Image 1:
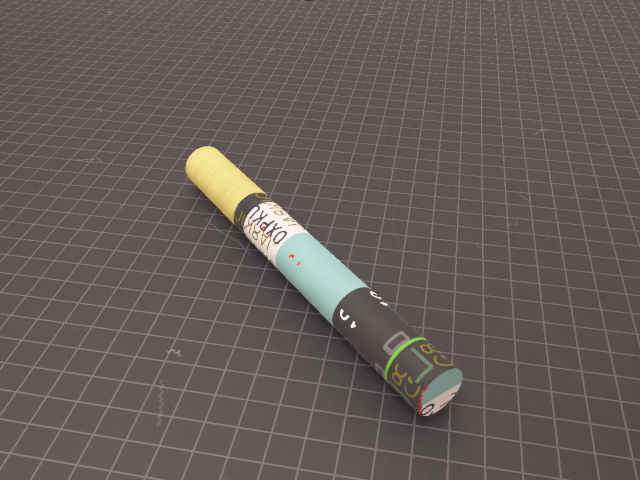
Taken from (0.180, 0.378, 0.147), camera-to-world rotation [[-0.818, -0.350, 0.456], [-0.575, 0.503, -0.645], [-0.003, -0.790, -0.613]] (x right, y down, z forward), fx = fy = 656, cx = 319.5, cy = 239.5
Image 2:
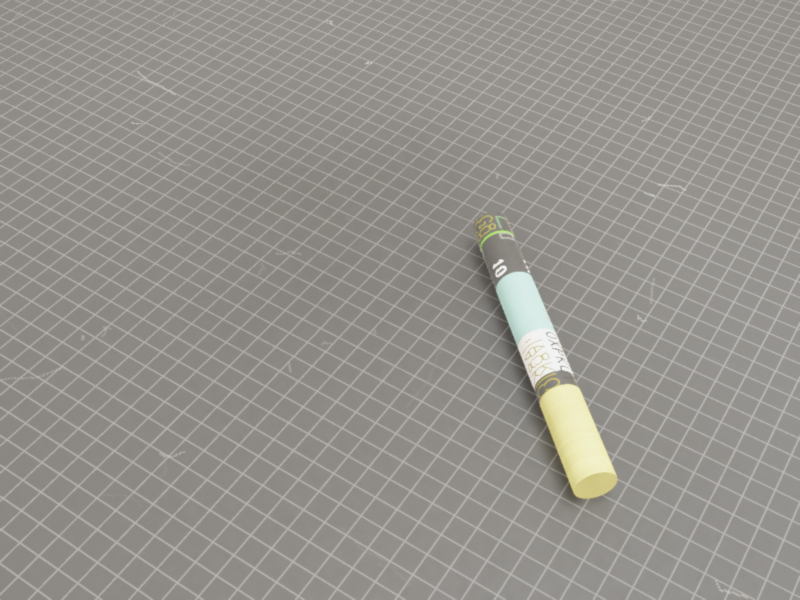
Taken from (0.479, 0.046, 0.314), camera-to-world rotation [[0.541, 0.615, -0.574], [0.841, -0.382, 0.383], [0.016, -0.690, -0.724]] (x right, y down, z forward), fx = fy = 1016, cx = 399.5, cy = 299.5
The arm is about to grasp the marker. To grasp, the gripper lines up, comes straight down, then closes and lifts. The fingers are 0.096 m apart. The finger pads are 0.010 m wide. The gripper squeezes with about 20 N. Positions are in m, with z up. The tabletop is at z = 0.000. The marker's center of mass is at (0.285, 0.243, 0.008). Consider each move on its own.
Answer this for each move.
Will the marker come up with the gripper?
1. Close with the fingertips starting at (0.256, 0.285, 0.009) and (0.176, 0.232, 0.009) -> No
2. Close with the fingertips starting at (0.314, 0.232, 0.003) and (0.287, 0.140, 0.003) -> No
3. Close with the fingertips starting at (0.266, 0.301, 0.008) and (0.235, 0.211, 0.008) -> Yes
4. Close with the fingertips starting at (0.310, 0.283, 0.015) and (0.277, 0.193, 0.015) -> No
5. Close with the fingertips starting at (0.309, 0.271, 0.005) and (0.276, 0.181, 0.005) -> Yes
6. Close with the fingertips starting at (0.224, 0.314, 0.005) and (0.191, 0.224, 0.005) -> No
